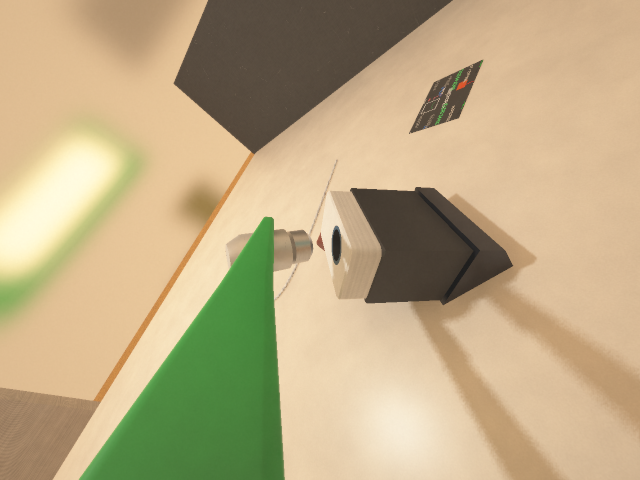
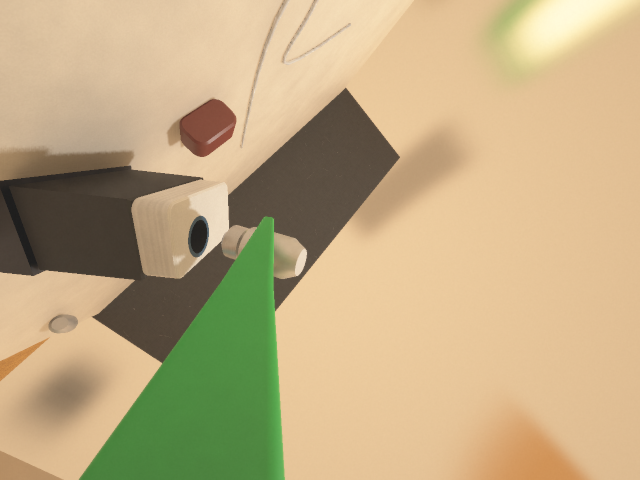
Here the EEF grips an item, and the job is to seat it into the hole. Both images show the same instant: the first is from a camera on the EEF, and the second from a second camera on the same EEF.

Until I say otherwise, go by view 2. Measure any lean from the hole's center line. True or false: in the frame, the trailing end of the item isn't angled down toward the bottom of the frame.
False
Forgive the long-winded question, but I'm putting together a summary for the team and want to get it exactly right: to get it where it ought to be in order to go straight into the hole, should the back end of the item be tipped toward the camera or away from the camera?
Away
